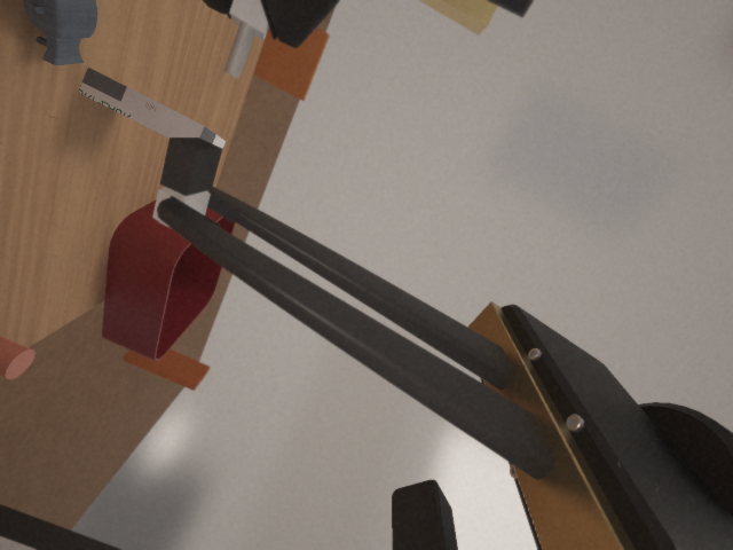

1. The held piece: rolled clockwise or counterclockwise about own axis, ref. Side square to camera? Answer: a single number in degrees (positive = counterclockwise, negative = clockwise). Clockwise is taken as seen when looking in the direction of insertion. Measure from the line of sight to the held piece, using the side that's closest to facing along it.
-4
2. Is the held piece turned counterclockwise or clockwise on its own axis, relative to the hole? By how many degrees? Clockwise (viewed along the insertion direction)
22° counterclockwise
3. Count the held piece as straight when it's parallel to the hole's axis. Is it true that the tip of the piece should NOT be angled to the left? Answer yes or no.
yes
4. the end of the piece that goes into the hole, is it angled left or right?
left
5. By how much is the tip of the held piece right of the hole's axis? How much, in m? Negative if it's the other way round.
0.004
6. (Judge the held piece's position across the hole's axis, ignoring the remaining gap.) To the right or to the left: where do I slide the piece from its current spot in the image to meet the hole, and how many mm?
To the left, 4 mm
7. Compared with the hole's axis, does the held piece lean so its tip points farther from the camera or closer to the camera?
closer
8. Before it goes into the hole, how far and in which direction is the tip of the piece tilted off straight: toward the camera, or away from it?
3° toward the camera
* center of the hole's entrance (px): (197, 143)
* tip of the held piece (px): (231, 75)
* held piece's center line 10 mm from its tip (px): (245, 34)
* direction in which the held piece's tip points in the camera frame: [-0.45, 0.85, 0.28]
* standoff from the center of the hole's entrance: 0.019 m
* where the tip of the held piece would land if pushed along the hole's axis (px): (212, 149)
